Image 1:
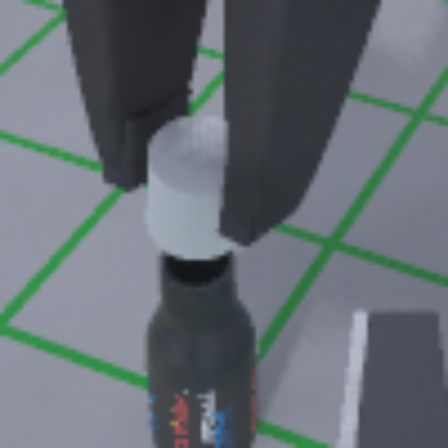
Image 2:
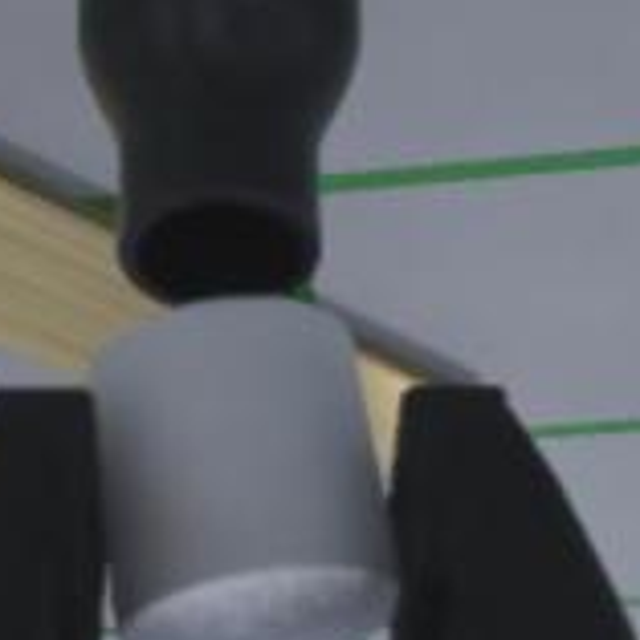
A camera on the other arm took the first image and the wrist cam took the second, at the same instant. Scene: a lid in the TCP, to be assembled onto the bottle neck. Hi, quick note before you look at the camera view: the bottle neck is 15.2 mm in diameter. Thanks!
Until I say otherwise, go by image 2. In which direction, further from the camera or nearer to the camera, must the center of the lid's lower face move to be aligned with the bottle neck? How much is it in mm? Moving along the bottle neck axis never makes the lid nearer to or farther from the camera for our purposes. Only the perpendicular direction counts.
further, 0.7 mm

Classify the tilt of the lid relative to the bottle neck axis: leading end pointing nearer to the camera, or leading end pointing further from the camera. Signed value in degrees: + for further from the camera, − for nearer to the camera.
-5

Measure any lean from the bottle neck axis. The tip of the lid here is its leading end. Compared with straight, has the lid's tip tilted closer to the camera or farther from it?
Closer to the camera.

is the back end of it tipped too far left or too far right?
right
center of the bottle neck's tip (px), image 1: (197, 261)
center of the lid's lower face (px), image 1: (197, 220)
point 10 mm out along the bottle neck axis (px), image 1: (195, 223)
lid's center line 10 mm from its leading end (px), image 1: (198, 187)
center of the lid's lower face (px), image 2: (217, 366)
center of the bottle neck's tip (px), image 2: (219, 257)
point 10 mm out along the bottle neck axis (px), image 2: (219, 371)
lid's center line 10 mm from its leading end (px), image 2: (239, 493)
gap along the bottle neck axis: 10.1 mm
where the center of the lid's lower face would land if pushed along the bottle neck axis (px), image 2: (217, 251)
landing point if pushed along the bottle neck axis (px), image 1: (198, 258)
